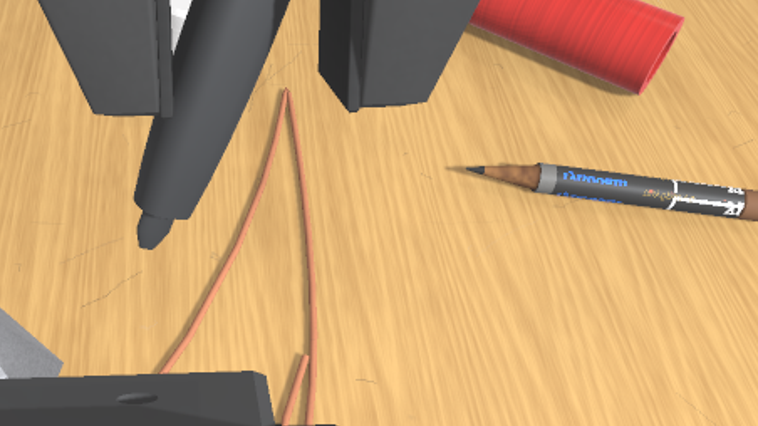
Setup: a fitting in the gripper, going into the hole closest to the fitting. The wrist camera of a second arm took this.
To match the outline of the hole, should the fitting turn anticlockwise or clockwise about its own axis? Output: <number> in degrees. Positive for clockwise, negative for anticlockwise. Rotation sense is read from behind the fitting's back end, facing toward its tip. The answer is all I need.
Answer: 26
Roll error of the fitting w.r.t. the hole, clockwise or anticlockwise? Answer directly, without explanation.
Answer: Anticlockwise
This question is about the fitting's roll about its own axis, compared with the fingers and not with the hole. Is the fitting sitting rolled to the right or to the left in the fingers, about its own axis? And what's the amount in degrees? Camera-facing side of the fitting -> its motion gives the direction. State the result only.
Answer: 25 deg right
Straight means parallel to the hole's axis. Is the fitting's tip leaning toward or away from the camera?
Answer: It's leaning away from the camera.
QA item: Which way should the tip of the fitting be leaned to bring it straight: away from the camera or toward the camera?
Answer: The tip should be leaned 4° toward the camera.
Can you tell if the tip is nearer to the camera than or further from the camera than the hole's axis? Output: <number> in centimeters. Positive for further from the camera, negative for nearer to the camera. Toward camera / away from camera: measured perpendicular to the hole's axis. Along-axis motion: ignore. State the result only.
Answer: 0.4
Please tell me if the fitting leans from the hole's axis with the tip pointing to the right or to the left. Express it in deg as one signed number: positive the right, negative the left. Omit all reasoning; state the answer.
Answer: -22
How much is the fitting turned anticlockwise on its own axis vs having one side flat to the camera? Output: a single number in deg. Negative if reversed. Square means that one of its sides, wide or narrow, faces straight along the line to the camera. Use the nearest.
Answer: 33
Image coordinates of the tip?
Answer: (146, 247)
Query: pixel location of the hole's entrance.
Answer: (137, 398)
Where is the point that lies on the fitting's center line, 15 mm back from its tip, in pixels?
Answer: (199, 107)
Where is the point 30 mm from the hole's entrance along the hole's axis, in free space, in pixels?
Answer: (119, 101)
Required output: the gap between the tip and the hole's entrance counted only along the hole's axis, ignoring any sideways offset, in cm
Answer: 1.4
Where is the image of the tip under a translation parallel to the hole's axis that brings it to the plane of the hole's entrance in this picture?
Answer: (153, 374)
